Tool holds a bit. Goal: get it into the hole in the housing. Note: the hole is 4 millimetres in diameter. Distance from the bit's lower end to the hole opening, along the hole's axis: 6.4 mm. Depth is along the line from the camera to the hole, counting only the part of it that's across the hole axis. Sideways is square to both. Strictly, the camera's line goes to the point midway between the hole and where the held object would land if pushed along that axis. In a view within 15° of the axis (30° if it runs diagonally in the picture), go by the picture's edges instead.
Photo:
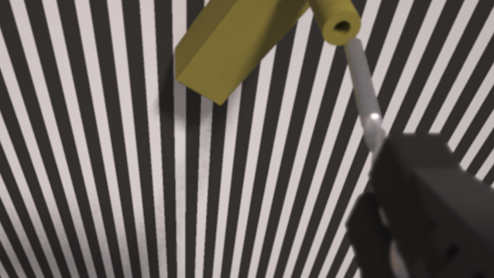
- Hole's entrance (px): [341, 28]
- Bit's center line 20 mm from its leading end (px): [365, 96]
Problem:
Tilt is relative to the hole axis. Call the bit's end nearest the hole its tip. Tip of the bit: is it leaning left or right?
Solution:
Right.
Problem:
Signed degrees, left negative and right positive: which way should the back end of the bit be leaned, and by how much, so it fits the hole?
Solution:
+6°
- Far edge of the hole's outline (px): [345, 34]
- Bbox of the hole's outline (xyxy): [333, 20, 350, 36]
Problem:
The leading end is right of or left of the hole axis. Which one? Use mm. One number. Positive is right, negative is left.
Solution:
0.6
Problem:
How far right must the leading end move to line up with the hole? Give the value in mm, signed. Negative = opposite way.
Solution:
-0.6
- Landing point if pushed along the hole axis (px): [345, 30]
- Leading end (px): [352, 44]
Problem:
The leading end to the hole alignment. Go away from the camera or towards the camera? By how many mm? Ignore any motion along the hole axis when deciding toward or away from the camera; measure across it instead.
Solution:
1.0 mm towards
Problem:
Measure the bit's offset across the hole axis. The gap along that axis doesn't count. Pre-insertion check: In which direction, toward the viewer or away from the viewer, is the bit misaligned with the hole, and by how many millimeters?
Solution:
Away from the viewer, 1.0 mm
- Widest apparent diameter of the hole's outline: 19 px
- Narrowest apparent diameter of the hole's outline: 14 px
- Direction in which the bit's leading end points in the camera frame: [0.13, -0.75, 0.64]
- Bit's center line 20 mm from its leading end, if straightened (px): [379, 96]
